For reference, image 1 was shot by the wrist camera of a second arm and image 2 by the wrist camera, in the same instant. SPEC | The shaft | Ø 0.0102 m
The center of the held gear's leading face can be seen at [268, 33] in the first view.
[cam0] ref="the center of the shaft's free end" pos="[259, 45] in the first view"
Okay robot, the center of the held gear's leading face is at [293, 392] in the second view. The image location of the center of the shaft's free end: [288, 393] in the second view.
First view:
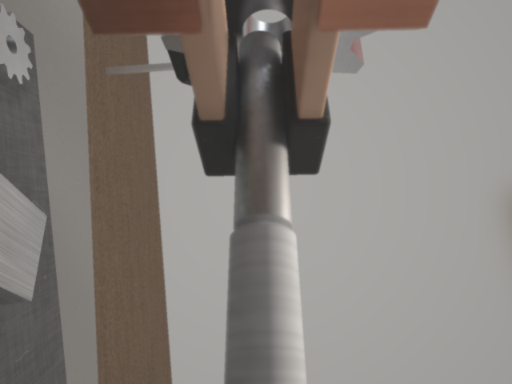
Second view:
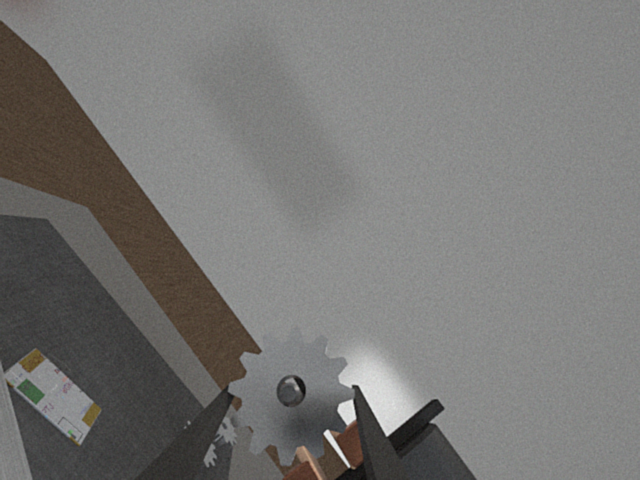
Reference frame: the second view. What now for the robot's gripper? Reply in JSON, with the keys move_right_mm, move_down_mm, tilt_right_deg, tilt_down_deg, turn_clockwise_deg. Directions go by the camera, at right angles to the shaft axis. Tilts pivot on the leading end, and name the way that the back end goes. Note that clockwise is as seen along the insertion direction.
{"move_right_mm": -2.6, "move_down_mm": 0.0, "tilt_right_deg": -4, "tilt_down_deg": -1, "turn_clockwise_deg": 0}
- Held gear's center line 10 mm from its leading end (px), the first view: [269, 8]
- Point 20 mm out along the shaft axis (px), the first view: [259, 1]
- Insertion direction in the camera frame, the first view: [0.01, 0.84, -0.54]
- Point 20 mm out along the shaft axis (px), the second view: [281, 388]
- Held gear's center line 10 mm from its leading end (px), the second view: [291, 391]
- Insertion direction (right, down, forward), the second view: [0.07, 0.49, 0.87]
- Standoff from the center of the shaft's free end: 2.6 mm
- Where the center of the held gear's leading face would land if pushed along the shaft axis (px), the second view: [294, 393]
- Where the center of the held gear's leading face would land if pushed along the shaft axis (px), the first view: [268, 40]
